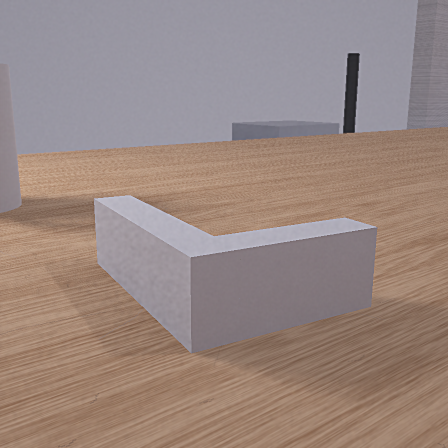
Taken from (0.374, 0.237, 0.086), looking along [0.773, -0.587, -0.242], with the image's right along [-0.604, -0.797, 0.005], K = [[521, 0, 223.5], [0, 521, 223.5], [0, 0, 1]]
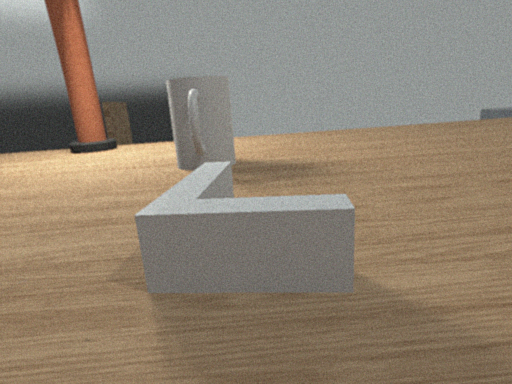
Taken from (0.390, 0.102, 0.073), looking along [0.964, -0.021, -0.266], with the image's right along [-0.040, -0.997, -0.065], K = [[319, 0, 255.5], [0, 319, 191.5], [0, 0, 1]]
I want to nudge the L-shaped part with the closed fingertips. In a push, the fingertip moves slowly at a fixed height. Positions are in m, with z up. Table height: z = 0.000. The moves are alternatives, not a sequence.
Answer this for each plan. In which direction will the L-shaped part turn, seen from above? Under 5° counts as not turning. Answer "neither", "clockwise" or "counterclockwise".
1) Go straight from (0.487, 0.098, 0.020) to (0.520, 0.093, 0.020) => counterclockwise
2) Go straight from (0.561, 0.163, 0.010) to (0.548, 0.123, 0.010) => neither
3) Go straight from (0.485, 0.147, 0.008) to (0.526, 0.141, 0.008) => clockwise
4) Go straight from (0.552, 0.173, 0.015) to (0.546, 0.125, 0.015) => neither
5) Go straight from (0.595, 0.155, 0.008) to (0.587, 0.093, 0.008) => clockwise
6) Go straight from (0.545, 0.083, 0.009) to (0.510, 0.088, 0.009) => clockwise
